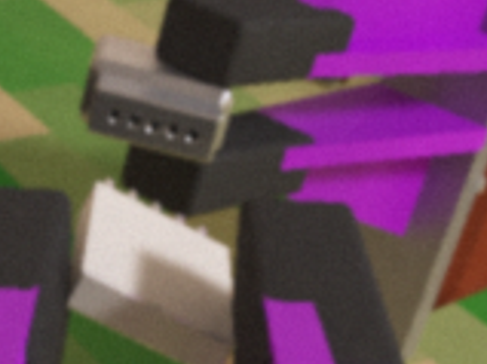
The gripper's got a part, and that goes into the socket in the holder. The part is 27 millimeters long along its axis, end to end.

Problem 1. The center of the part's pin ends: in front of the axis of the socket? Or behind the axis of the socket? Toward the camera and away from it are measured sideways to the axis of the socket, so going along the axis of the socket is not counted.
In front

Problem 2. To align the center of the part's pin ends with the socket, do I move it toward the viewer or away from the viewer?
Away

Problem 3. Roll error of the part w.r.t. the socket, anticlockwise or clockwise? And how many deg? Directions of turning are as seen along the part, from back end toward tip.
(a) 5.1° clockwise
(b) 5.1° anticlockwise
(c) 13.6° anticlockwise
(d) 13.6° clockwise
d

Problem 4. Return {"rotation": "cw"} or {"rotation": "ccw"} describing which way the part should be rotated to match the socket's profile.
{"rotation": "ccw"}

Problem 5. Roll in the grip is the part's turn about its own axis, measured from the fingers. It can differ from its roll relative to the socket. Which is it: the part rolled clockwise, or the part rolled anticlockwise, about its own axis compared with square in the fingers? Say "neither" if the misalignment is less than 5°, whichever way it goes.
Clockwise

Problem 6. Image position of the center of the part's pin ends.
(155, 208)

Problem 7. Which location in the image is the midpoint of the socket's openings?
(154, 126)

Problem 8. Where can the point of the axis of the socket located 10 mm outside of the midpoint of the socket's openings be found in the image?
(152, 150)

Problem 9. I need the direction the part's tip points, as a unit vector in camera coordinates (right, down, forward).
[0.04, -0.42, 0.91]

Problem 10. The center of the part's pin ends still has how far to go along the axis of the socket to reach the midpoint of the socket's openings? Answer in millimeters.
42.3 mm

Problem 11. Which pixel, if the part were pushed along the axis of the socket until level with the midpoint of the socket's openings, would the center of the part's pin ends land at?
(160, 92)
